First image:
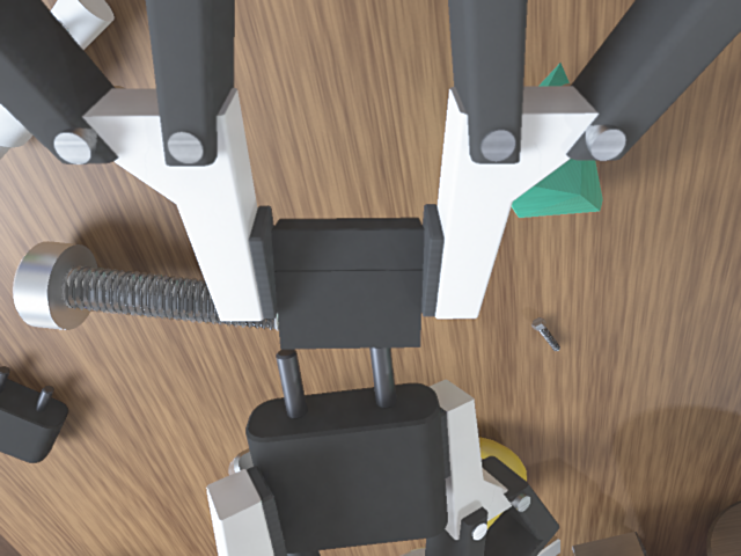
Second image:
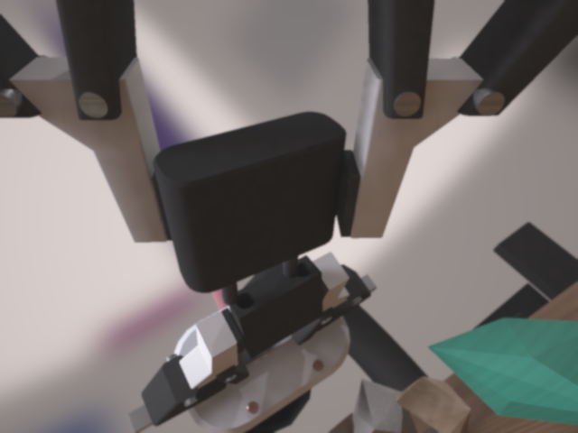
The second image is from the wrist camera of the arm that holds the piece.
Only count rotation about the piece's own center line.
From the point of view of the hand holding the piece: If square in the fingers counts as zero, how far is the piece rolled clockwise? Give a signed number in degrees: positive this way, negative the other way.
-28
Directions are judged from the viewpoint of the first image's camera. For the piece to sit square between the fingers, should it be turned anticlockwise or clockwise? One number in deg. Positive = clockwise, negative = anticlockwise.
-28
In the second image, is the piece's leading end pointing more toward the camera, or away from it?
Away
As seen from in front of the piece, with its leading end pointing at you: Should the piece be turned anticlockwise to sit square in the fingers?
Yes
